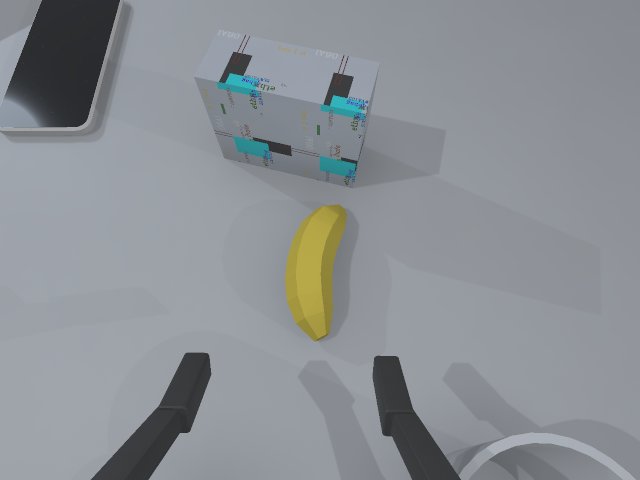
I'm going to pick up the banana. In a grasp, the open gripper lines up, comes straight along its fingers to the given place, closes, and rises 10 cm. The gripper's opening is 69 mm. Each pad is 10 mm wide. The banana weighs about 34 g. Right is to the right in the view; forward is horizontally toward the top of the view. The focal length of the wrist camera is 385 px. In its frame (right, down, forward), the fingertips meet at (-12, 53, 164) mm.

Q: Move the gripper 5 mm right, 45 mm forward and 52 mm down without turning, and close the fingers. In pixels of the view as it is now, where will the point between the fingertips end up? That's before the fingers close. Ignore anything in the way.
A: (308, 293)

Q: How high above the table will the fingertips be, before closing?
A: 12 mm

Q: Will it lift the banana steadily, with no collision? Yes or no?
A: Yes
